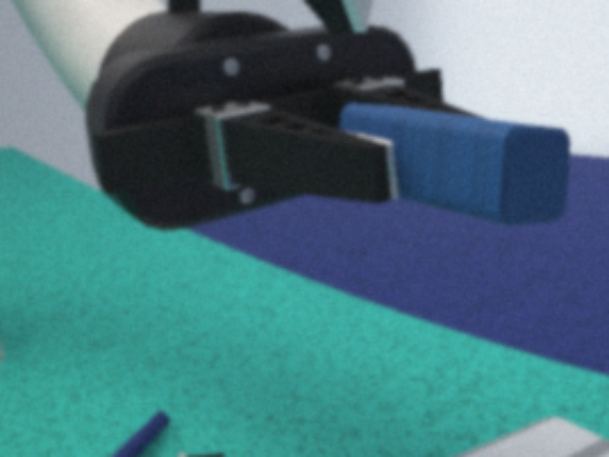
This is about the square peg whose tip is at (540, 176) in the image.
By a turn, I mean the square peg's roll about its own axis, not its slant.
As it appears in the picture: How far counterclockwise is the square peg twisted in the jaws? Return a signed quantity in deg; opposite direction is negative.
-13.1
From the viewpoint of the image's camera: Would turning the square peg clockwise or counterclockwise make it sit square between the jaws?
Counterclockwise
